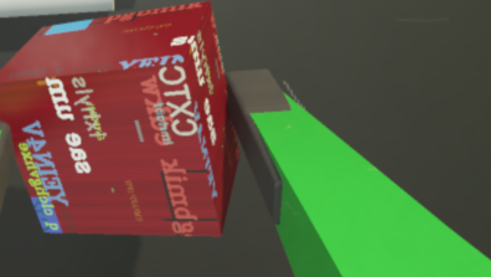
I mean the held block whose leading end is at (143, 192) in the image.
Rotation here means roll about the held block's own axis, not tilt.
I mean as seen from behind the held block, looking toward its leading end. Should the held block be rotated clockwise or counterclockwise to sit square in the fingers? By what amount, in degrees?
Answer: Counterclockwise, 19 degrees
